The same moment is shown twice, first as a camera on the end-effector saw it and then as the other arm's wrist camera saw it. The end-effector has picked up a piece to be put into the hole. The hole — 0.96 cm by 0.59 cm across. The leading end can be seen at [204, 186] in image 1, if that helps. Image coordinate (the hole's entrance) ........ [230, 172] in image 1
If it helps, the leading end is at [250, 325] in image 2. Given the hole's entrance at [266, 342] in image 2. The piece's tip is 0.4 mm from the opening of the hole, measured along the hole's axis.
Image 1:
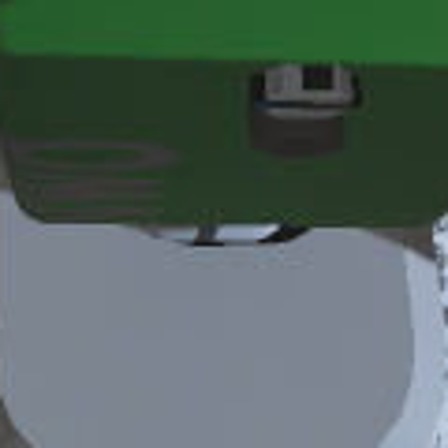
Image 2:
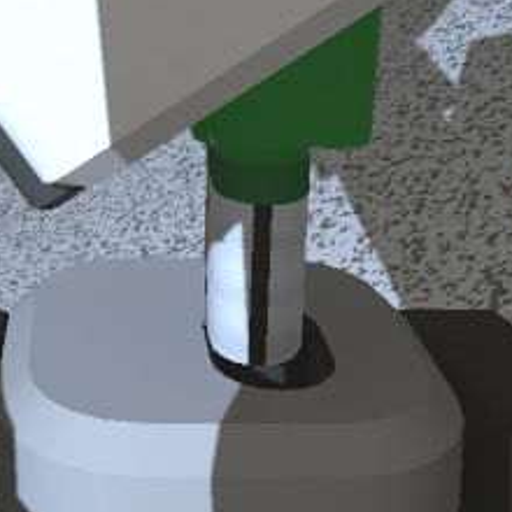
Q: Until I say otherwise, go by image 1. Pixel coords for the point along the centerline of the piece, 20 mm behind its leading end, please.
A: [237, 92]

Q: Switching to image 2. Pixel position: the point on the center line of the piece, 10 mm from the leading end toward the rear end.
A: [256, 163]

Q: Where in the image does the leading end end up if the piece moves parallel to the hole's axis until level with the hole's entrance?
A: [250, 331]

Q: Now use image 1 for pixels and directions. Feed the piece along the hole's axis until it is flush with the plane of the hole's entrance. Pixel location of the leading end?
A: [204, 188]

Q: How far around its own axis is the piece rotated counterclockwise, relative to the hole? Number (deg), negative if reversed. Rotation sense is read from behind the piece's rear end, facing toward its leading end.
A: -1.2

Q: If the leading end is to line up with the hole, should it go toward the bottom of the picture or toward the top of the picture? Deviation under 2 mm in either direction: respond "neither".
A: neither

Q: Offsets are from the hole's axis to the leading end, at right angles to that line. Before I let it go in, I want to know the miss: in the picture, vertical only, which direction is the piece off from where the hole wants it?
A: Down

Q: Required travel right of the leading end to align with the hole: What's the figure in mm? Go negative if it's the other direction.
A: 1.4

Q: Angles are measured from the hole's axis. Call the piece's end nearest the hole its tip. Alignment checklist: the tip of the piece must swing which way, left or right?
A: right

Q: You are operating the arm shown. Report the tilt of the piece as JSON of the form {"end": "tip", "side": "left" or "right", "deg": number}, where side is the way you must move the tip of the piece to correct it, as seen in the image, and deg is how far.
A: {"end": "tip", "side": "right", "deg": 3.9}

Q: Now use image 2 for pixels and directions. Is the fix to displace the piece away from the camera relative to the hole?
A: No
